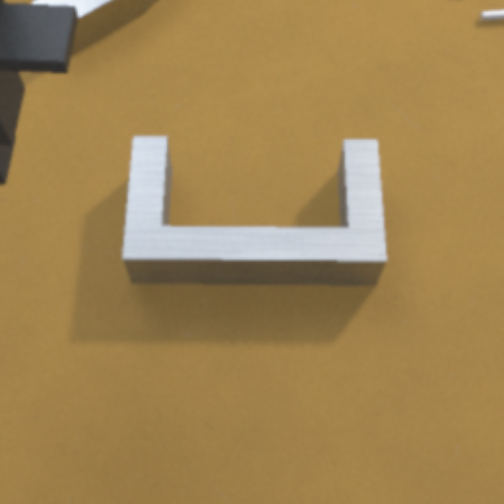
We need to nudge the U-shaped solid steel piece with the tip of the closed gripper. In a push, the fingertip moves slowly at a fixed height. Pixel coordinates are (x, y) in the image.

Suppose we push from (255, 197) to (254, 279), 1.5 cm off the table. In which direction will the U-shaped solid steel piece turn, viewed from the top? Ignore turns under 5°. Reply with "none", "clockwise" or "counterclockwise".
none

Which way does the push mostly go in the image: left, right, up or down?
down
